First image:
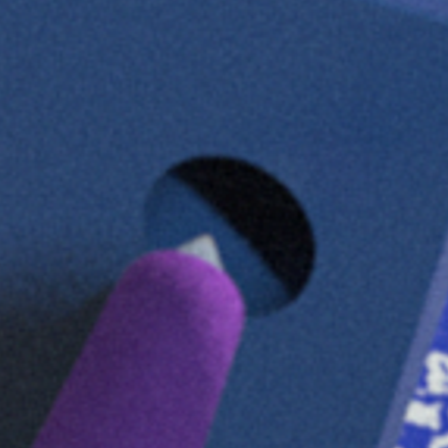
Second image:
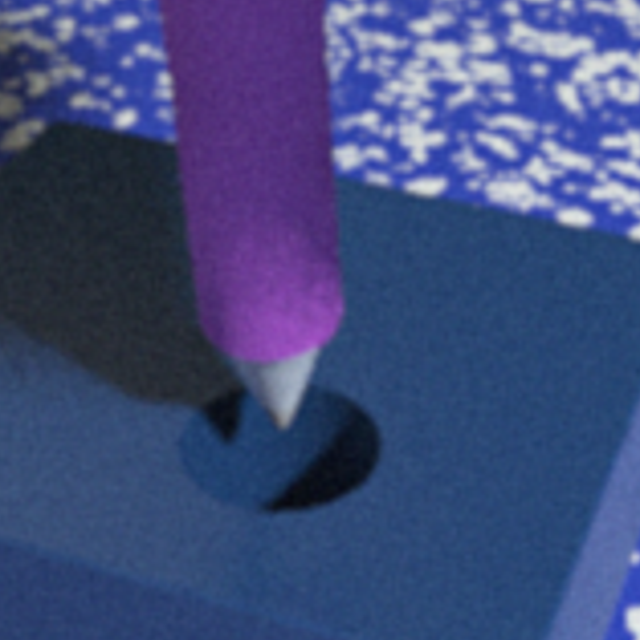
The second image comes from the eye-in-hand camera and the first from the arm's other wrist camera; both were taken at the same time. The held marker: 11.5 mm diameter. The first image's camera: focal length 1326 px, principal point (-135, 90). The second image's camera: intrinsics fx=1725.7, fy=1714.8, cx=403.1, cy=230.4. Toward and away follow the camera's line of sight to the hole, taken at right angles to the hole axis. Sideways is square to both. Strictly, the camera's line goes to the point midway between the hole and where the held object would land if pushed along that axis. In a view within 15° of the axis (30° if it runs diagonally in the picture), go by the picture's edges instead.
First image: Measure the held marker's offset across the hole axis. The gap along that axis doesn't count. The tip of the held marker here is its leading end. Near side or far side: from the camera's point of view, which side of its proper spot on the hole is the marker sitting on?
Far side

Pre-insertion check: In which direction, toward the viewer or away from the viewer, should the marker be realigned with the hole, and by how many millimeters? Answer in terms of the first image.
Toward the viewer, 1.1 mm

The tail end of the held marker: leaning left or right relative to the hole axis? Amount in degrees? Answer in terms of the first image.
right, 9°

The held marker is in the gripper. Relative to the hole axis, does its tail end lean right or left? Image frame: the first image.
right
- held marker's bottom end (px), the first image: (206, 241)
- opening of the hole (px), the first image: (226, 237)
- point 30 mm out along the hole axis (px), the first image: (99, 383)
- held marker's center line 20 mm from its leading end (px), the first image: (163, 342)
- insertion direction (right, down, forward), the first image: [0.55, -0.31, 0.77]
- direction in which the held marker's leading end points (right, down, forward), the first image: [0.40, -0.34, 0.85]
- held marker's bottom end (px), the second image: (281, 422)
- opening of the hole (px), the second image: (280, 444)
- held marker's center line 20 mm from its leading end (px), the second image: (266, 255)
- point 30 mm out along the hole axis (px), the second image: (275, 144)
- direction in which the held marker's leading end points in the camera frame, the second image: [0.01, 0.74, 0.68]
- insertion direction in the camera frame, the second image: [-0.03, 0.84, 0.54]
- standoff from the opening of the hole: 1.1 mm
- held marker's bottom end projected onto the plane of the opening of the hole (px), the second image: (281, 432)
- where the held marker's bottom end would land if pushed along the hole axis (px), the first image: (210, 236)

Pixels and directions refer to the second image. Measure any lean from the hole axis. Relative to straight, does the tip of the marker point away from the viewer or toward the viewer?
away

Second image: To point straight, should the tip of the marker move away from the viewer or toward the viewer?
toward
